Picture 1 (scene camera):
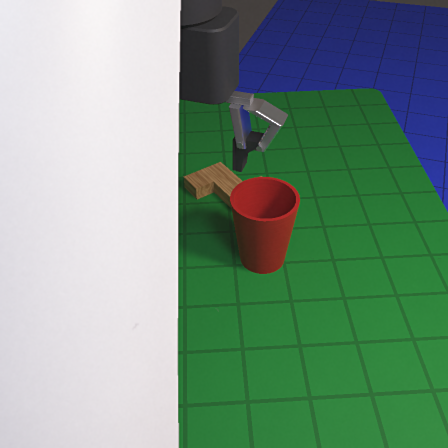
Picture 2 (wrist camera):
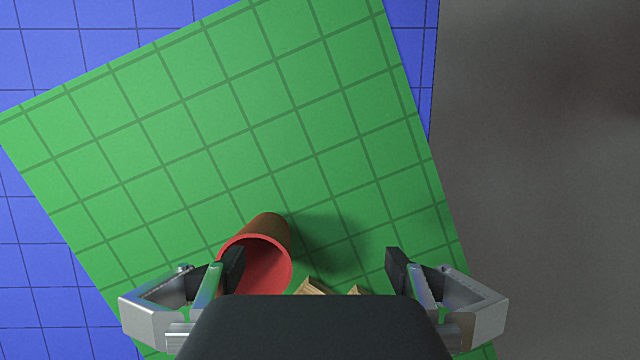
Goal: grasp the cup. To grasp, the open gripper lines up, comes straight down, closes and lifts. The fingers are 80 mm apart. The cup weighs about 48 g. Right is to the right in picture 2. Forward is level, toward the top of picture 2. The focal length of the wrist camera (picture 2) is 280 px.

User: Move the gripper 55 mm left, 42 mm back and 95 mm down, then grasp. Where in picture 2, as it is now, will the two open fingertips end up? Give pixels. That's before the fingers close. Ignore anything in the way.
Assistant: [214, 248] and [300, 248]

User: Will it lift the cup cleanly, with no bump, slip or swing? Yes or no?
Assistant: Yes

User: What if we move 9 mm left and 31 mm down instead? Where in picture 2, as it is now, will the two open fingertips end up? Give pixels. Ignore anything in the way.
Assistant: [244, 234] and [361, 235]

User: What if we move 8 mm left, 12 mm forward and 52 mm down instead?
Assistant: [251, 207] and [358, 208]
